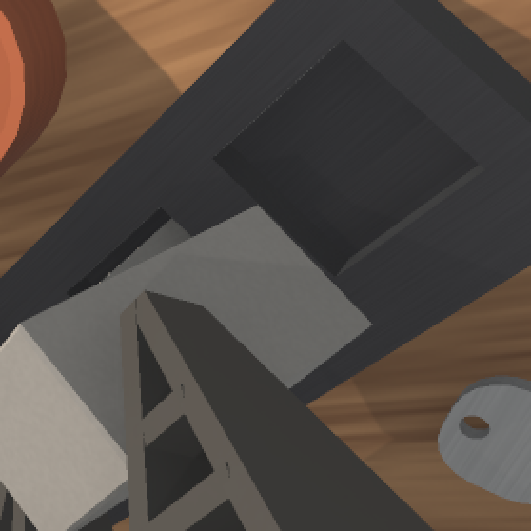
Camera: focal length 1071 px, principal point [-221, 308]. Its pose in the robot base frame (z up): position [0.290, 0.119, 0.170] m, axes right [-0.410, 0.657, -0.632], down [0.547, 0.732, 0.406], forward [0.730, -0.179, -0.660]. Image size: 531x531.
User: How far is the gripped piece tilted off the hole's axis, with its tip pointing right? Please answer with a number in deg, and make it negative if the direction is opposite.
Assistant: 14
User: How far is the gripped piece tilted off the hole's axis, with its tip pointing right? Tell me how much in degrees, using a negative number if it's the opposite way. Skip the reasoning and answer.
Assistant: 14
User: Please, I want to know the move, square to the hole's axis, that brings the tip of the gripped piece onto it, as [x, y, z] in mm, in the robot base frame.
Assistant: [-9.1, -6.7, 0.0]
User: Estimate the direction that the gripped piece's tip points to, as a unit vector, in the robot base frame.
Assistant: [-0.16, 0.19, -0.97]
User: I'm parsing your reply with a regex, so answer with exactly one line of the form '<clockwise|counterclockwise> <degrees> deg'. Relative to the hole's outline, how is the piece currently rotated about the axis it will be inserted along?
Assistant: counterclockwise 5 deg
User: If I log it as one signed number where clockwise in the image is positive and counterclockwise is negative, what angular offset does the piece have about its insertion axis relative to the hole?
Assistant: -5°
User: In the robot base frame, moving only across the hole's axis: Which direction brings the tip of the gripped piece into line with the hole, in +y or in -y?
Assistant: -y
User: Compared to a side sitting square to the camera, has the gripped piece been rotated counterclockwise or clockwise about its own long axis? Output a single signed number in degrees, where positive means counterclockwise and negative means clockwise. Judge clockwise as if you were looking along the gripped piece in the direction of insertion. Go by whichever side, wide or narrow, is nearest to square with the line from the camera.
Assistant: 9
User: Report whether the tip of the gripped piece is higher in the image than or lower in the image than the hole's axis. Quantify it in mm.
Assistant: 11 mm lower
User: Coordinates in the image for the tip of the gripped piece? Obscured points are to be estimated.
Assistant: [266, 305]
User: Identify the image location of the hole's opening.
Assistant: [338, 163]
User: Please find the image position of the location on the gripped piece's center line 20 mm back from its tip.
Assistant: [171, 361]
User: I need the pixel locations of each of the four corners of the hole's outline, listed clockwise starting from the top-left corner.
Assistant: [212, 158], [342, 38], [485, 169], [335, 277]
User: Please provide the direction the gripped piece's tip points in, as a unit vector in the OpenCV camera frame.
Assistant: [0.80, -0.34, 0.49]
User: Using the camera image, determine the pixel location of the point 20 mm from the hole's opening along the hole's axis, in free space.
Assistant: [293, 213]
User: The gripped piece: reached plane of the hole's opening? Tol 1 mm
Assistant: no
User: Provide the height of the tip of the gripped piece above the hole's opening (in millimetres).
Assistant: 25
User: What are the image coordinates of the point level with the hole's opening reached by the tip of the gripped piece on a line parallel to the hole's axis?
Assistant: [323, 236]
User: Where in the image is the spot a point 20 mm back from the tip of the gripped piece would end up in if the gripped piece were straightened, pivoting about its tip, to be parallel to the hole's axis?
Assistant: [210, 374]
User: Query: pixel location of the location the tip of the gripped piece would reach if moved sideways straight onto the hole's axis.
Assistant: [281, 227]
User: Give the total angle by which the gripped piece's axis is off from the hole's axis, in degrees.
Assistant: 14
